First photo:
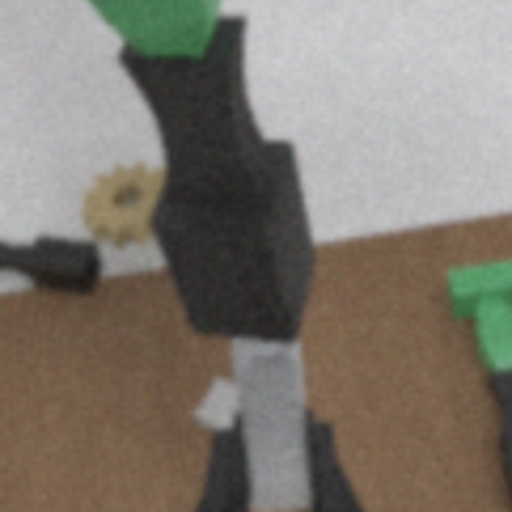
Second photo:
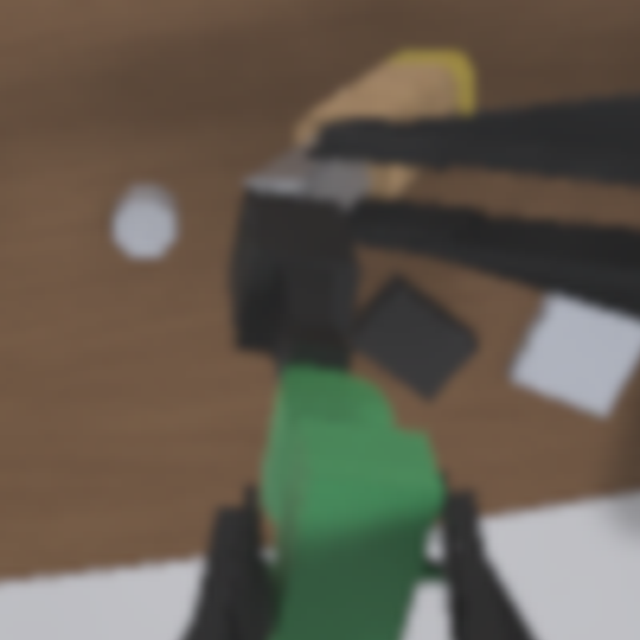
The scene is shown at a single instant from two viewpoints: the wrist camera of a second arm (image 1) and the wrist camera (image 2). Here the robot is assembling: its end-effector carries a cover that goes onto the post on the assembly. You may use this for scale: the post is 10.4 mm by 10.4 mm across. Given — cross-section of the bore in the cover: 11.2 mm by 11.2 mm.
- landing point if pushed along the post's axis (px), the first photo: (262, 362)
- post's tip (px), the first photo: (265, 340)
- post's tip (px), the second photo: (274, 211)
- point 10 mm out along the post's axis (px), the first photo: (259, 283)
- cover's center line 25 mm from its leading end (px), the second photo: (297, 309)
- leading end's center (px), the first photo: (255, 295)
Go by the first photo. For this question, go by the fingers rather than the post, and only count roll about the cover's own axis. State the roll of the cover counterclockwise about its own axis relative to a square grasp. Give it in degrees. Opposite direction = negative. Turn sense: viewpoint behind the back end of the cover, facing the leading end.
-17
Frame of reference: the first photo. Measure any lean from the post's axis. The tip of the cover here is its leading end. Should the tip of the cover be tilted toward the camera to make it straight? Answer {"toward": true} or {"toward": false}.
{"toward": true}
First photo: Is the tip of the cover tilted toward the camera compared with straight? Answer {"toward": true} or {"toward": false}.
{"toward": false}
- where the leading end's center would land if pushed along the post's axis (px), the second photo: (312, 217)
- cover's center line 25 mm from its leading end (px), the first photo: (222, 181)
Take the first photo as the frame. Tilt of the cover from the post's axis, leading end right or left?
right
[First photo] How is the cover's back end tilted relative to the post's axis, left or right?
left
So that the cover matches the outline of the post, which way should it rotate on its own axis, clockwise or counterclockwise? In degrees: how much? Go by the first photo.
18° counterclockwise
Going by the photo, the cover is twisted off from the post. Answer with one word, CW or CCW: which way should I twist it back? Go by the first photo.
CCW
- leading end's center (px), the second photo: (284, 239)
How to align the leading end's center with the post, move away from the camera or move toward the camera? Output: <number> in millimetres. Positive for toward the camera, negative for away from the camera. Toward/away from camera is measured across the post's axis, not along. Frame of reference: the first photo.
-6.6
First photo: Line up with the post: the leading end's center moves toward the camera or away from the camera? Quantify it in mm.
6.6 mm away
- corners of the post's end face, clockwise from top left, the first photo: (236, 329), (292, 324), (296, 352), (236, 357)
